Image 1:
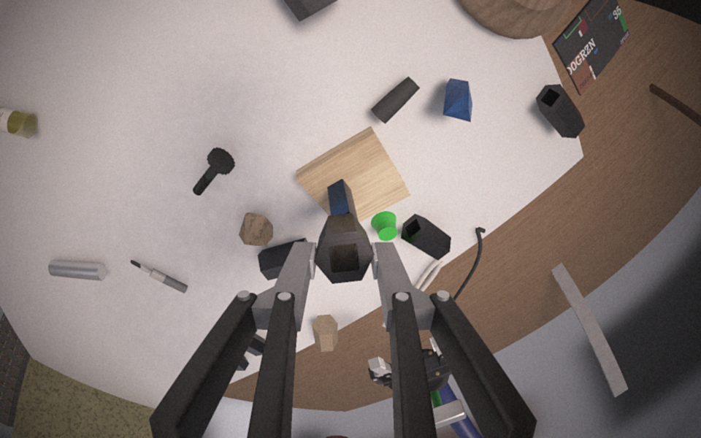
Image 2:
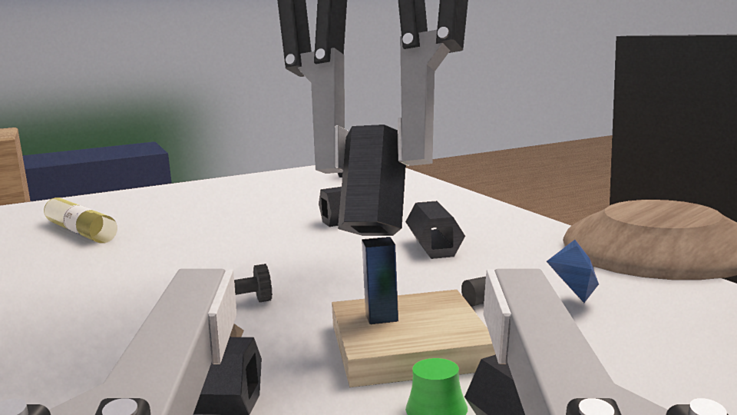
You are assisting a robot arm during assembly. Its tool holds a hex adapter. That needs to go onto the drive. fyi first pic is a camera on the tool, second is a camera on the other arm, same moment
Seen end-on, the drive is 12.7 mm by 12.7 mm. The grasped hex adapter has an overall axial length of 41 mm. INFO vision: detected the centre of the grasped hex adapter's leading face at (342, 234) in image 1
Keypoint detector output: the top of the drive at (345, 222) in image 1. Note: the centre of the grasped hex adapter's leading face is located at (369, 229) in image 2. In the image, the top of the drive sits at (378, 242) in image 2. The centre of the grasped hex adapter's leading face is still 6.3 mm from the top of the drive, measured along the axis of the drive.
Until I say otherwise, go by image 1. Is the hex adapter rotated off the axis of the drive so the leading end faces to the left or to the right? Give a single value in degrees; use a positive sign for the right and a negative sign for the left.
1
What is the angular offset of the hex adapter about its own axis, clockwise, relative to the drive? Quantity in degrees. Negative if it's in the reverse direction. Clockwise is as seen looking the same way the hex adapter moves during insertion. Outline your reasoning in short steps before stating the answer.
Across its leading end, its midline runs from (320, 236) to (364, 231)
Matched to the drive, that would run from (324, 245) to (361, 222)
So it's rolled about 27° clockwise
Final answer: 27
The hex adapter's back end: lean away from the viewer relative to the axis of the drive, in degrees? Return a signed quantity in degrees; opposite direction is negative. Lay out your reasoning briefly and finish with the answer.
If it were straight, the hex adapter would be seen about 46° from end-on
It's seen about 16° from end-on
Its back end leans 46 - 16 = 30° toward the viewer, so its leading end points away from the viewer
Final answer: -30
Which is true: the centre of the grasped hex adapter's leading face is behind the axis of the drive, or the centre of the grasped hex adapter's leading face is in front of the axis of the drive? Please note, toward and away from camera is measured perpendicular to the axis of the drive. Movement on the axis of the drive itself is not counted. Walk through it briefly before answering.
Image 1: leading end at (342, 234), drive at (345, 222)
Image 2: leading end at (369, 229), drive at (378, 242)
Let g be the gap along the axis, d the offset away from image 1's camera, and s the offset to the right in image 1
s ≈ -2.8 mm
In image 1 it looks 6.5 mm out along the axis: 0.69 g + 0.72 d + 0.01 s = 6.5
In image 2 it looks 5.4 mm out along the axis: 0.96 g - 0.28 d - 0.08 s = 5.4
Solving: g = 6.3 mm, d = 3.0 mm
Final answer: Behind
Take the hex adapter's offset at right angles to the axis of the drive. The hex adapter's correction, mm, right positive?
2.8 mm
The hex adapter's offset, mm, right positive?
-2.8 mm
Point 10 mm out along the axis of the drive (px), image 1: (347, 234)
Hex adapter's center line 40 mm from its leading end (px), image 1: (344, 257)
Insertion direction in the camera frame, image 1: [-0.12, -0.67, 0.73]
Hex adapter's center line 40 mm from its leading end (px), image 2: (376, 138)
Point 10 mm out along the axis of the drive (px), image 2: (377, 219)
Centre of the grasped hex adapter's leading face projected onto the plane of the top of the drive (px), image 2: (370, 243)
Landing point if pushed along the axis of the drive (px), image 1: (341, 226)
